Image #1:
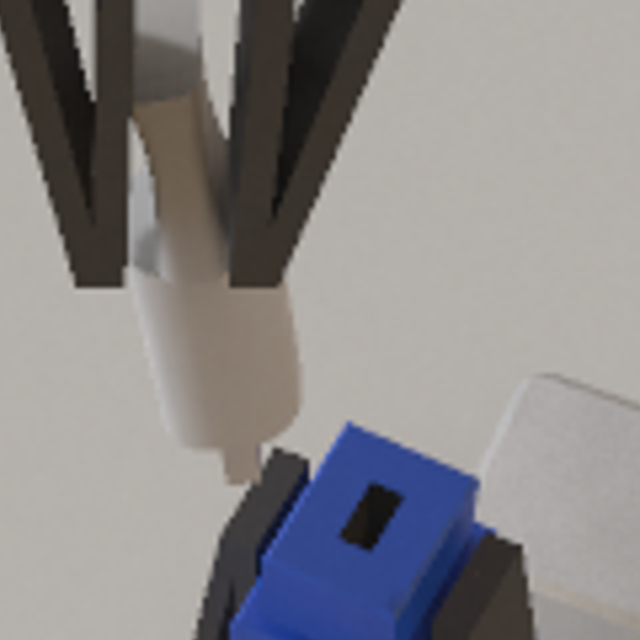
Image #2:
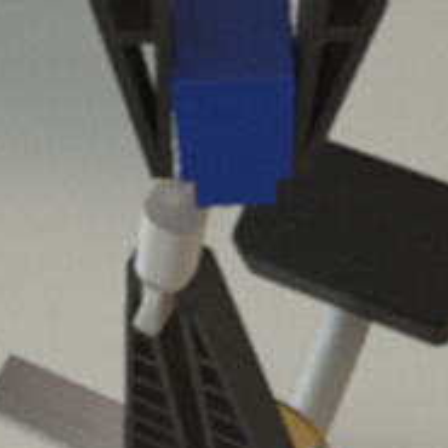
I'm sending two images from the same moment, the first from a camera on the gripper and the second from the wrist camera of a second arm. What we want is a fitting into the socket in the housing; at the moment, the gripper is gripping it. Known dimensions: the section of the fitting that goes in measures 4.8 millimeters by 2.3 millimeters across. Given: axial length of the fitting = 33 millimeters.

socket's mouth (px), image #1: [371, 516]
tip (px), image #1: [244, 456]
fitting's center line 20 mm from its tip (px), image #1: [197, 220]
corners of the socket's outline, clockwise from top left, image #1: [371, 480], [405, 495], [371, 553], [337, 537]
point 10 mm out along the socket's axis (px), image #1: [382, 425]
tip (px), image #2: [182, 178]
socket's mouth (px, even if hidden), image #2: [233, 166]
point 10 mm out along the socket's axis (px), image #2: [234, 213]
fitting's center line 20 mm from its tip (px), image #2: [167, 261]
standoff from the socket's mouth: 9.0 mm
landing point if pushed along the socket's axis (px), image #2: [178, 133]
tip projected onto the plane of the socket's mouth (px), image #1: [242, 537]

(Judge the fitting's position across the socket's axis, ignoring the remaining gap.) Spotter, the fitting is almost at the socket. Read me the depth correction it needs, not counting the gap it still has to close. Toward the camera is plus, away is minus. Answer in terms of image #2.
+5.7 mm

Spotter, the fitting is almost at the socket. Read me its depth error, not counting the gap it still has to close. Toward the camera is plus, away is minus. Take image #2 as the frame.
-5.7 mm

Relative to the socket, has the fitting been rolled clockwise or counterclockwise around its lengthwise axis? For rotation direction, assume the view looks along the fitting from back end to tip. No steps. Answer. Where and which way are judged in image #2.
counterclockwise

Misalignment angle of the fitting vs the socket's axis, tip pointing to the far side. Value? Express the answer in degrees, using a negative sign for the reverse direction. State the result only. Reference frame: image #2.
0

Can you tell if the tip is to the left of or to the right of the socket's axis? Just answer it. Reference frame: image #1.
left

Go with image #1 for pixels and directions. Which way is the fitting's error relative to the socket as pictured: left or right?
Left
